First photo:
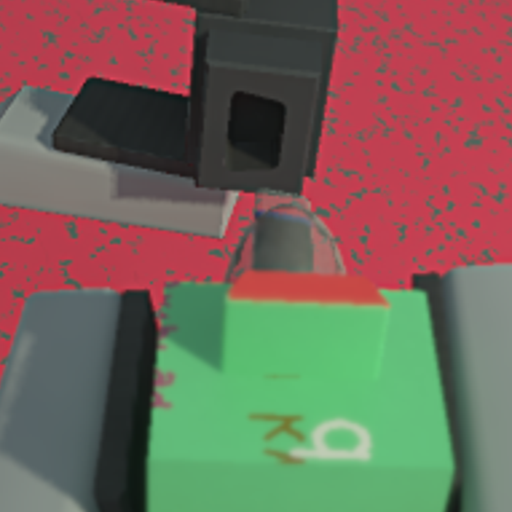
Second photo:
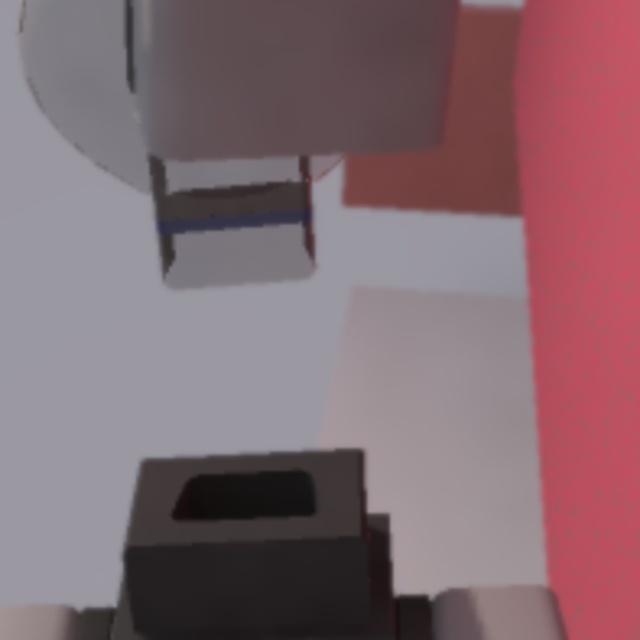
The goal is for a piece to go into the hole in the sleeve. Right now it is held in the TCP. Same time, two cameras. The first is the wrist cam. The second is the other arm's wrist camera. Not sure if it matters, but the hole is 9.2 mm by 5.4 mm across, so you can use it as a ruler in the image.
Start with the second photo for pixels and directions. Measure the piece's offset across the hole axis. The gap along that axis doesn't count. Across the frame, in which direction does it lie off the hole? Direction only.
right

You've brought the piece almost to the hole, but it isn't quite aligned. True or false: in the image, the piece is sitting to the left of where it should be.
False

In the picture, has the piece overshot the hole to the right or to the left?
It has overshot to the right.

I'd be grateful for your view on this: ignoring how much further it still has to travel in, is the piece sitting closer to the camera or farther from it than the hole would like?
farther

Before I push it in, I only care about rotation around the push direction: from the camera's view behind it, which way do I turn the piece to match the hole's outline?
Clockwise
